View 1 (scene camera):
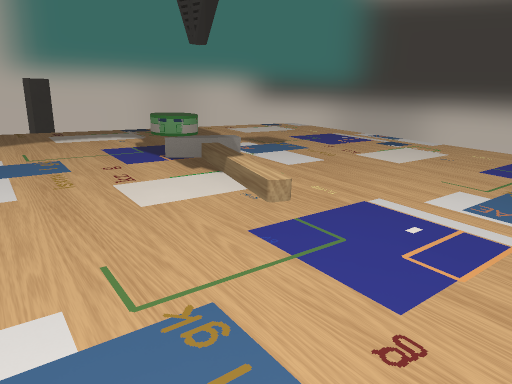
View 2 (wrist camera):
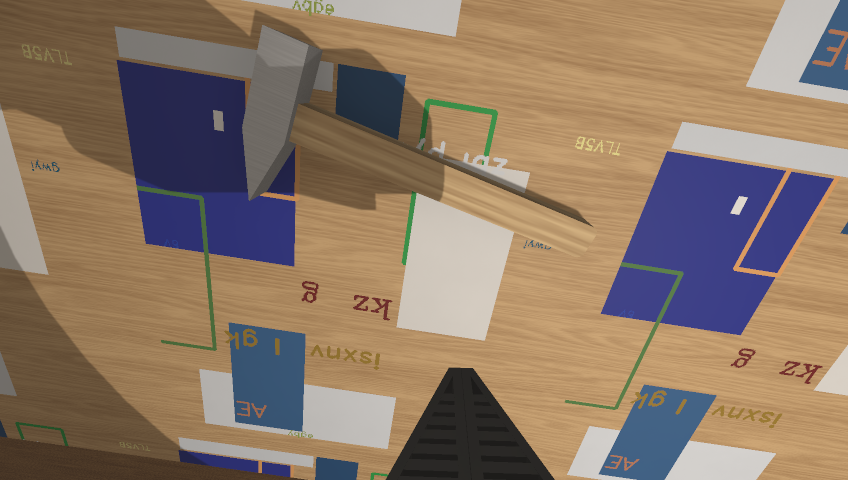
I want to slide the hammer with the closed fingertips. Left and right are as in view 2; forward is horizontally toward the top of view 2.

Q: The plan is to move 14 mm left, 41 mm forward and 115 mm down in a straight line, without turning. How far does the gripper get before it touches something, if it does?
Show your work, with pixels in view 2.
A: Path of the gripper's tip: [460, 378] to [431, 197]
Height above the table: 121 mm to 5 mm
After 110 mm, a finger hits the hammer at [440, 201].
Answer: About 110 mm
